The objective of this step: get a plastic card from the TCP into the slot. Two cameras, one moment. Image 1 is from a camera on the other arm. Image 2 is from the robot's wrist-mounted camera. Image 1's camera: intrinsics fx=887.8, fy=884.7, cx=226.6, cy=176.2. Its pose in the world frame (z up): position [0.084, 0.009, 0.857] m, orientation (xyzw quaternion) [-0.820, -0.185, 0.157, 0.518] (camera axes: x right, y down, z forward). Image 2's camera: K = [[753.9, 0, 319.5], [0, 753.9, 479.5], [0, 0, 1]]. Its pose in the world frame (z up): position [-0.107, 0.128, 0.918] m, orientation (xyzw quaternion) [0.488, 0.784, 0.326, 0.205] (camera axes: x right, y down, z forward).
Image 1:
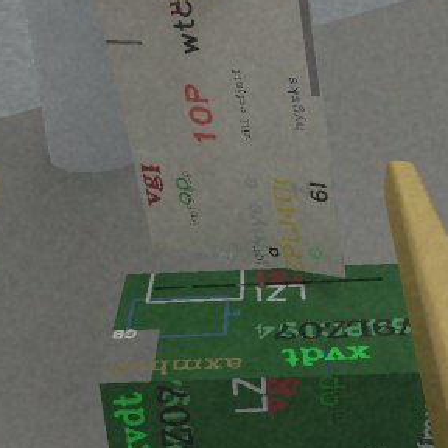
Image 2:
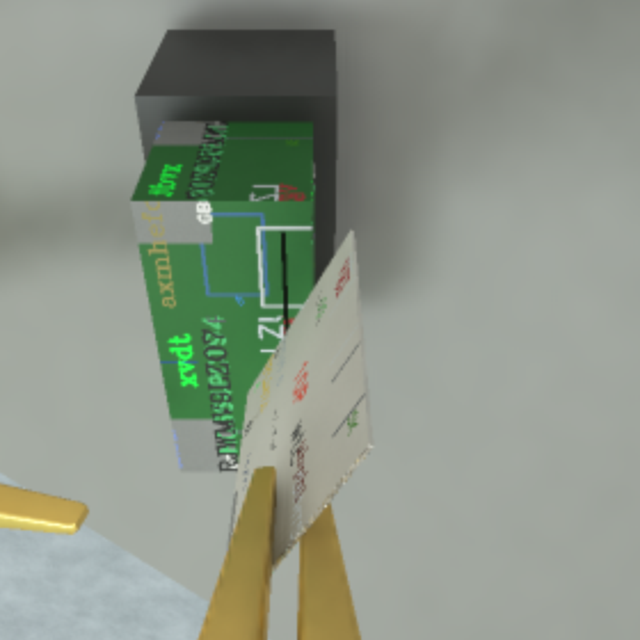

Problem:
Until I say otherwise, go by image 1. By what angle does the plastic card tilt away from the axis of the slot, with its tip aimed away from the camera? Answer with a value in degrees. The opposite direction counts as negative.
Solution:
0

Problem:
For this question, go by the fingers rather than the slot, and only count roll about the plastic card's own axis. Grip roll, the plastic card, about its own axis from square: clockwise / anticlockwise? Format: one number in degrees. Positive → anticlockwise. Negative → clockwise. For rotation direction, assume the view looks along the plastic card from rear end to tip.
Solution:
-31

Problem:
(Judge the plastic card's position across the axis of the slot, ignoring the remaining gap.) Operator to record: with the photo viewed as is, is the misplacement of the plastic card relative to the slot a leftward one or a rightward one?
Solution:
Leftward

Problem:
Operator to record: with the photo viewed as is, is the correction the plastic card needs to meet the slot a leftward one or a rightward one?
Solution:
Rightward

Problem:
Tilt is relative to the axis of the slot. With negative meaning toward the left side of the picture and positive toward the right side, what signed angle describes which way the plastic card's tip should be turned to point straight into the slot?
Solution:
-6°

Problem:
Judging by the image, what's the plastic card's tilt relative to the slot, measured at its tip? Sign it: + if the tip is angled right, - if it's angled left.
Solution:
6°

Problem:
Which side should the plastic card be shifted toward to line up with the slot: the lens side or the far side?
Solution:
the lens side

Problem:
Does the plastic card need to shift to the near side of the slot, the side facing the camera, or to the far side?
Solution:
near

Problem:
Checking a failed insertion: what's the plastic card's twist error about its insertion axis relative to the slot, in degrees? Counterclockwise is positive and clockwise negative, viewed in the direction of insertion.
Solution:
-31°

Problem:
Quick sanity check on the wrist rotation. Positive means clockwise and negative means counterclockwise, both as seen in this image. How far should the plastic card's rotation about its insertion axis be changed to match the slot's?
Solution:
-31°
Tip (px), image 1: (242, 260)
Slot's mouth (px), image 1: (267, 283)
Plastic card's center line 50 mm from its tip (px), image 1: (206, 62)
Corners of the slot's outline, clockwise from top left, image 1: (159, 286), (377, 277), (378, 280), (158, 289)
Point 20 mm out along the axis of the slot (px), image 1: (263, 208)
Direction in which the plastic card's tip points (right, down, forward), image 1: [0.16, 0.90, 0.40]
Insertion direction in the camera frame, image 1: [0.07, 0.91, 0.41]
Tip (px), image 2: (297, 318)
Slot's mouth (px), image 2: (286, 325)
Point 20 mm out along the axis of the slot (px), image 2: (283, 371)
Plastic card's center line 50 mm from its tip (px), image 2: (291, 431)
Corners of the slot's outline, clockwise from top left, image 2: (280, 235), (285, 235), (291, 401), (287, 401)
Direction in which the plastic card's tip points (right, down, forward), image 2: [0.00, -0.64, 0.77]
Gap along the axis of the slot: 4.9 mm
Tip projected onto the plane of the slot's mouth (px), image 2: (297, 307)
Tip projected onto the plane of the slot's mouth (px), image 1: (244, 278)

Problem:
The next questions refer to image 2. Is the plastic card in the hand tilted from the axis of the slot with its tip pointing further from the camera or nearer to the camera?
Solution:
Further

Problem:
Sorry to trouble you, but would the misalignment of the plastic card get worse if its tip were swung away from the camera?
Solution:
Yes
